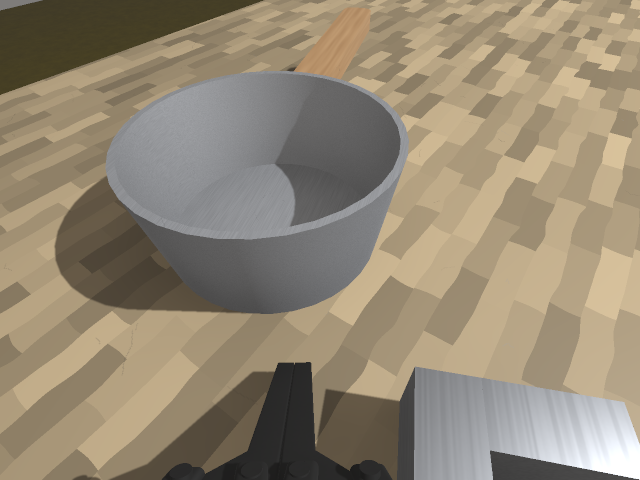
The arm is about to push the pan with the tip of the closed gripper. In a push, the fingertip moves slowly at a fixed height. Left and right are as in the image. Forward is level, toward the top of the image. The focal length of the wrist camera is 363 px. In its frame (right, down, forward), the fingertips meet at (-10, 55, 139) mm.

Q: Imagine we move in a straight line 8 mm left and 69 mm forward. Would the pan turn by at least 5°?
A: No

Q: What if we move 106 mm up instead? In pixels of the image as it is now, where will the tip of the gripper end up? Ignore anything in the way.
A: (256, 138)
